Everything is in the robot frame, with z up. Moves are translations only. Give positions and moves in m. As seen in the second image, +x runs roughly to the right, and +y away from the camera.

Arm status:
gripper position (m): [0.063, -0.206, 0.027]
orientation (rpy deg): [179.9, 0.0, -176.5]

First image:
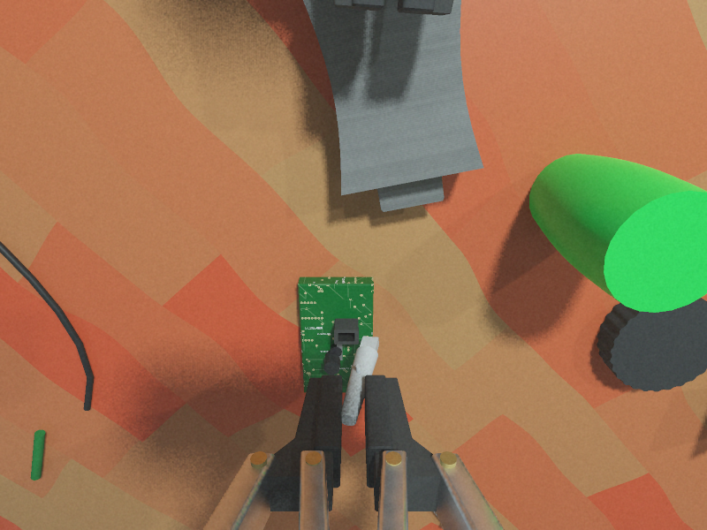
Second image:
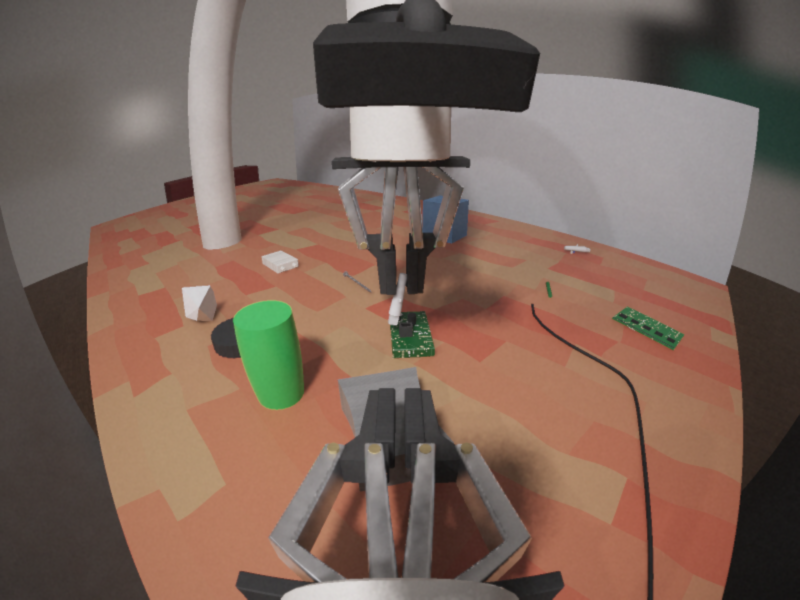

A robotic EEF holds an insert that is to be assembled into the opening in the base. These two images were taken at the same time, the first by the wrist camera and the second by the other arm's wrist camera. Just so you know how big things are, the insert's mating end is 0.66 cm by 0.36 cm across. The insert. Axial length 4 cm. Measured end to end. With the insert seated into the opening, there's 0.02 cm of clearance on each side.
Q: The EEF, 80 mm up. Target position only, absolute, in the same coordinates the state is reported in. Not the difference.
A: [0.063, -0.206, 0.107]
